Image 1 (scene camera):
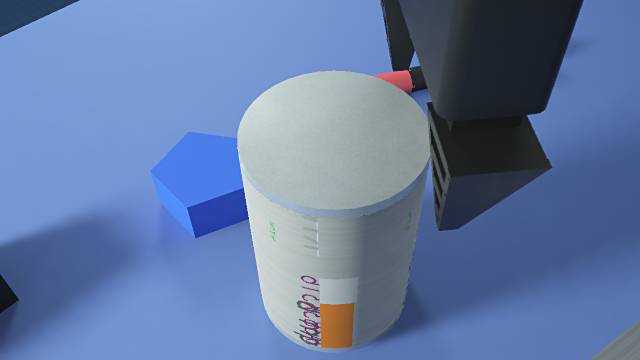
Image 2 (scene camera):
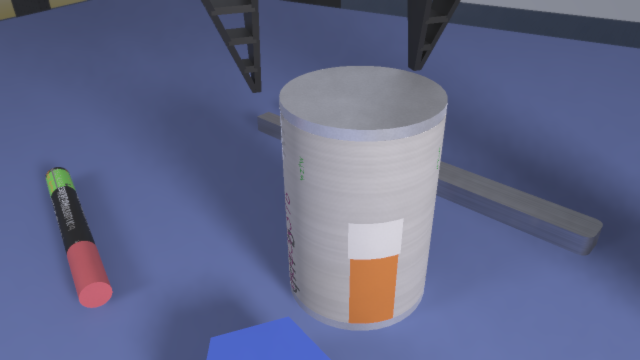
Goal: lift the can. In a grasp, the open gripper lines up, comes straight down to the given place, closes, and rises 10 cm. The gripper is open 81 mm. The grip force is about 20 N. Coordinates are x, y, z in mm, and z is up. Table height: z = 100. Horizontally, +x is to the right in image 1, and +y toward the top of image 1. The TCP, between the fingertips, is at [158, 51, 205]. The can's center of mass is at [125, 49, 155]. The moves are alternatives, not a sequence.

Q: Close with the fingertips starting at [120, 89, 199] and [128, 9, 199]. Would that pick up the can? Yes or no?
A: Yes

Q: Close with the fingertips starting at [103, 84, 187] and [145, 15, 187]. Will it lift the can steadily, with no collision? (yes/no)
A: yes

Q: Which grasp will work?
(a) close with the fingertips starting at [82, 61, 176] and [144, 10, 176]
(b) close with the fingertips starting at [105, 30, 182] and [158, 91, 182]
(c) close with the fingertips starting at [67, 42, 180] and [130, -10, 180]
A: (a)

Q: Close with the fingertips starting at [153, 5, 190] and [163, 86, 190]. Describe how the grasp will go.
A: It slips out as the fingers close.

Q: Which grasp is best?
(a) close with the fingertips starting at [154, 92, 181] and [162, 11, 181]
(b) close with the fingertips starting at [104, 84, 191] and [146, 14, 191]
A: (b)

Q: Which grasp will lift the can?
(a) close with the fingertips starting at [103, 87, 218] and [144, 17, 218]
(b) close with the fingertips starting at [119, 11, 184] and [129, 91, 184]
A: (b)

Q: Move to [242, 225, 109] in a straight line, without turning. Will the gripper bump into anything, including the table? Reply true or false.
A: false
